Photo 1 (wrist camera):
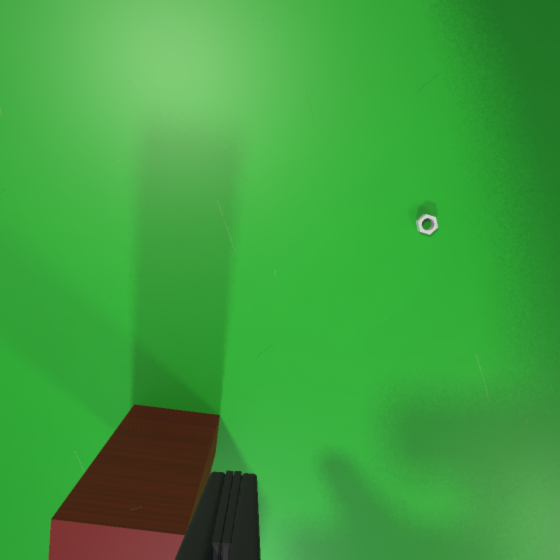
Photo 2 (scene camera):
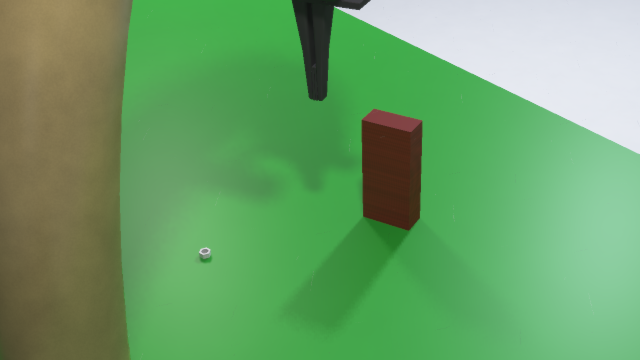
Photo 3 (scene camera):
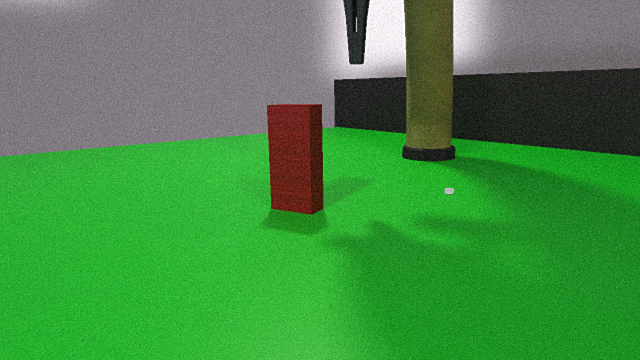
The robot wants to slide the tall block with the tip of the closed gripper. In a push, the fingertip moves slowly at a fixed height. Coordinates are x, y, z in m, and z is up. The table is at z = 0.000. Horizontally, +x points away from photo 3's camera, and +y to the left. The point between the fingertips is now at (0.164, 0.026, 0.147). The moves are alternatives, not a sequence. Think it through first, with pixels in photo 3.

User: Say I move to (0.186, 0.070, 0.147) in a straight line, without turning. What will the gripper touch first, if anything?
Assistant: Path of the gripper's tip: (356, 64) to (314, 66)
Height above the table: 0.147 m to 0.147 m
Nothing is in the way.
Answer: Nothing

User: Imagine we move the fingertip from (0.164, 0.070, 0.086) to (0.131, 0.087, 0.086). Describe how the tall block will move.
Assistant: Center of mass: (295, 157)
Path: (316, 123) to (298, 126)
The push is 0.086 m up, and the edge of the base is 0.012 m past the center of mass.
Tipping takes table friction over about 0.1, and most tables have more.
Answer: It starts to tip over.
